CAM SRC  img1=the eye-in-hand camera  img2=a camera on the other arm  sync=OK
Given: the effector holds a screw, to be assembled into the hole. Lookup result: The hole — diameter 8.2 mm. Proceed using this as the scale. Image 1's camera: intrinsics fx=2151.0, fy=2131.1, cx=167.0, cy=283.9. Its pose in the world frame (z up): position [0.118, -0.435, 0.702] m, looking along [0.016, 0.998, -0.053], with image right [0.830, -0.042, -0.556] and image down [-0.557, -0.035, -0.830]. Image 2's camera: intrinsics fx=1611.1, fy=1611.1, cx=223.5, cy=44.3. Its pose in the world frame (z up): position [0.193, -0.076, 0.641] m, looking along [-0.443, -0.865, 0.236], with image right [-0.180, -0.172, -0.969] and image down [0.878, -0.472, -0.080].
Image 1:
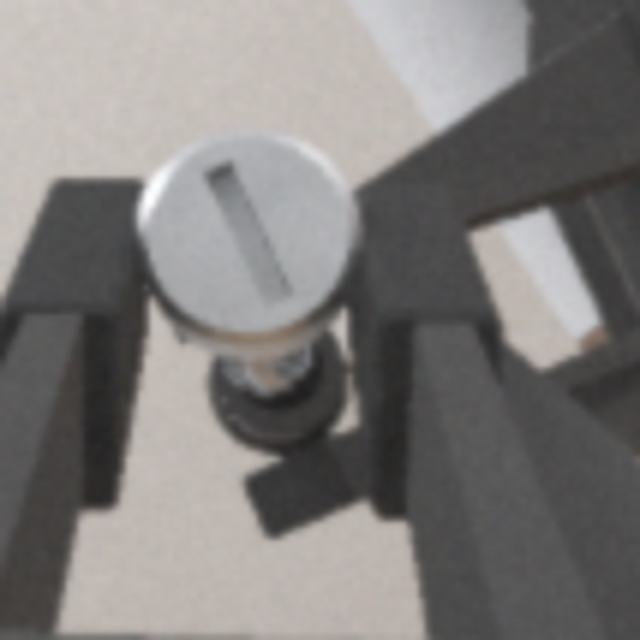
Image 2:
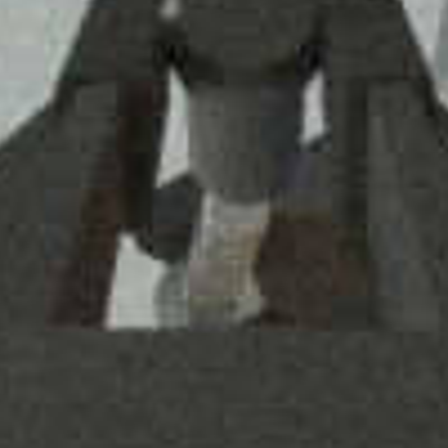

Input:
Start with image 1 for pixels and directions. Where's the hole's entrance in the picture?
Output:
[279, 368]

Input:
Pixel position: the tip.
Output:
[265, 349]

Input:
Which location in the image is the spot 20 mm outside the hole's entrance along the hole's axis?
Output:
[280, 354]

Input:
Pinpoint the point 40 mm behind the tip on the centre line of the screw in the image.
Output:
[248, 238]

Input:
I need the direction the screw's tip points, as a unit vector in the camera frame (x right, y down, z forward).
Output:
[0.07, 0.22, 0.97]

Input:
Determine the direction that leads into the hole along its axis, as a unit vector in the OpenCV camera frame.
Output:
[0.05, 0.10, 0.99]

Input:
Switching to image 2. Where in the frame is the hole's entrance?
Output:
[245, 152]

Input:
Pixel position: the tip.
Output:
[237, 205]

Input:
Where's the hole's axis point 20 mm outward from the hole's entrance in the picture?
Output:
[245, 217]

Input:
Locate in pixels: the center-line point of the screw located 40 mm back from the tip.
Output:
[204, 314]

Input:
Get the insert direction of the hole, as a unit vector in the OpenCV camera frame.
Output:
[-0.01, -0.45, -0.89]

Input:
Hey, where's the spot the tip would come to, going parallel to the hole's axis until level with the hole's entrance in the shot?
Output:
[236, 144]

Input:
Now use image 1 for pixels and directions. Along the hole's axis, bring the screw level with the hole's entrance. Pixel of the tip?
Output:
[266, 363]

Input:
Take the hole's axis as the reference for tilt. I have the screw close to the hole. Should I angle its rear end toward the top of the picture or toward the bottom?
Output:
Bottom

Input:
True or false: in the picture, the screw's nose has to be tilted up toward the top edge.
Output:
True

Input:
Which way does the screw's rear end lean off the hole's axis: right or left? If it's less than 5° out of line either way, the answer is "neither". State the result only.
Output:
neither

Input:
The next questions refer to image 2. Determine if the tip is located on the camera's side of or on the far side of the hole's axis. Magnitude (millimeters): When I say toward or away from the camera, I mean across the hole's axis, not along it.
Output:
far side, 0.9 mm
